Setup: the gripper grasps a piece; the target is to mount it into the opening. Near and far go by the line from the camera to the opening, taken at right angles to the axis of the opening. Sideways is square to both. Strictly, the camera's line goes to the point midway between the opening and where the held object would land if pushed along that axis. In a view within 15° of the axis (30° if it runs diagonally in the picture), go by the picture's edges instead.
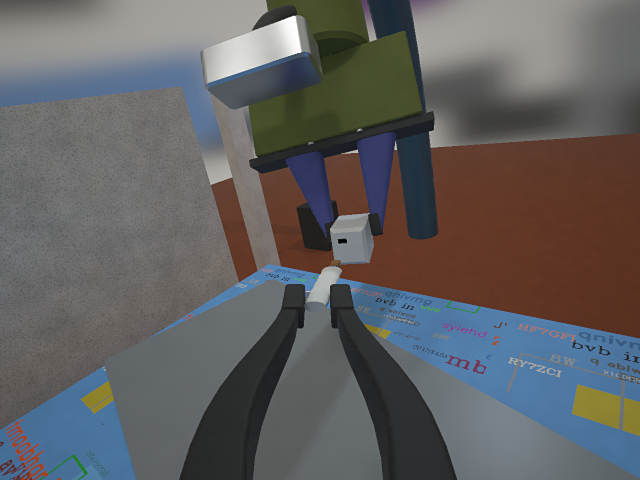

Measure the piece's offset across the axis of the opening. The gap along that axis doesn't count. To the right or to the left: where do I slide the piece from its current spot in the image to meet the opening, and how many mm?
To the left, 2.4 mm
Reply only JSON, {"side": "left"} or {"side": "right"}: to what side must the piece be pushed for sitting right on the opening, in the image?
{"side": "left"}
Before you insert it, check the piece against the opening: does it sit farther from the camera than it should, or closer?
Farther
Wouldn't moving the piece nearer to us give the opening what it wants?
Yes
